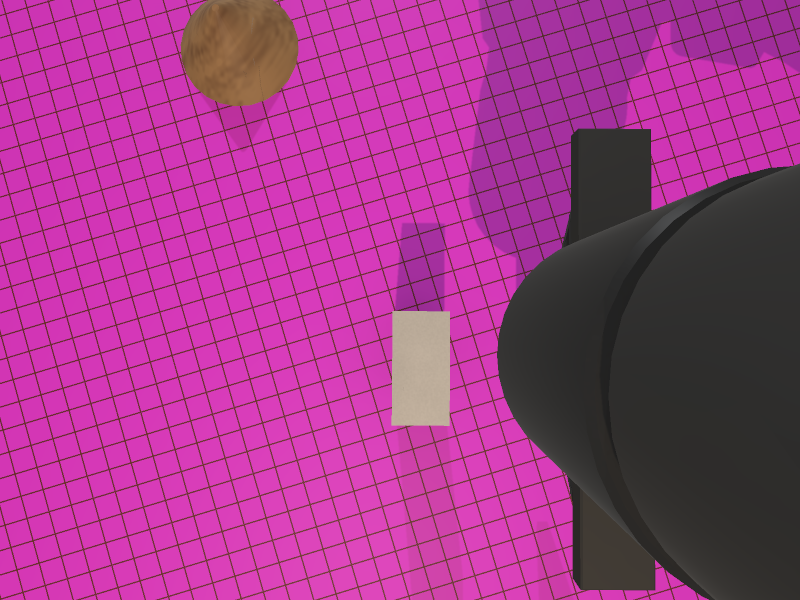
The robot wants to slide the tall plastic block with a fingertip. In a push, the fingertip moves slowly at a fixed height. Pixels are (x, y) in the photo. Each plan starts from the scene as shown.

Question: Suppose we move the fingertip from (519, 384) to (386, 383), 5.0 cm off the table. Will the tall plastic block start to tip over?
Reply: Yes.

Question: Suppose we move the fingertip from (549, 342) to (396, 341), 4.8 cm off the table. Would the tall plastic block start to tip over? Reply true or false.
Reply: true
